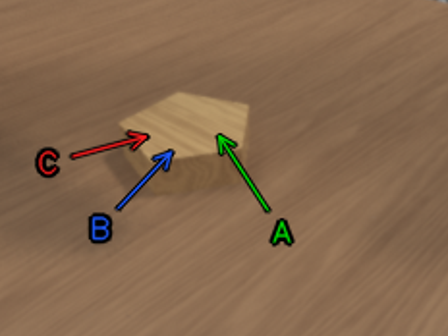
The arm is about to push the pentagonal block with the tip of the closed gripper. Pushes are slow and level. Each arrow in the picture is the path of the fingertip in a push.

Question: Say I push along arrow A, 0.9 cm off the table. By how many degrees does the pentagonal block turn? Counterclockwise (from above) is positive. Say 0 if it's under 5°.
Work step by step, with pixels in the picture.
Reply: The push goes from (267, 210) to (219, 136).
In the picture, it goes mostly up.
The center of mass is at (189, 140).
The push's line passes right of the center of mass.
Pushing up, right of the center of mass, turns it counterclockwise.
Answer: 47
